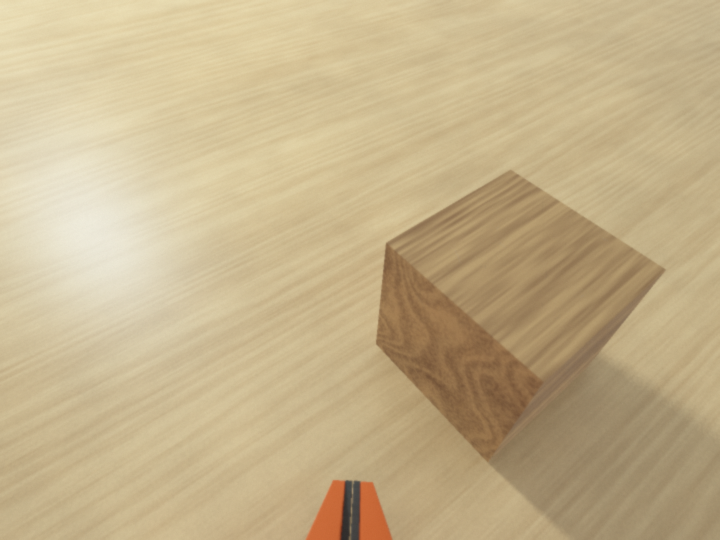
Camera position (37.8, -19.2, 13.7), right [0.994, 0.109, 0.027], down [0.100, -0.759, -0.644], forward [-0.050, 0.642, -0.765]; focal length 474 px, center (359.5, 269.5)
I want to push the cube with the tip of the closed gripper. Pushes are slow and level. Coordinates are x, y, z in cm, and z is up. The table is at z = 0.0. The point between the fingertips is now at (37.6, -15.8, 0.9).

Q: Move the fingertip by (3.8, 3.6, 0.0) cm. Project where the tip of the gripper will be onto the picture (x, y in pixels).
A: (495, 380)

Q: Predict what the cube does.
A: It slides, and turns counterclockwise by about 20° (seen from above).

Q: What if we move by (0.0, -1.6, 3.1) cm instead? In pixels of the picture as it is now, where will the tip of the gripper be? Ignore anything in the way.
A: (344, 534)
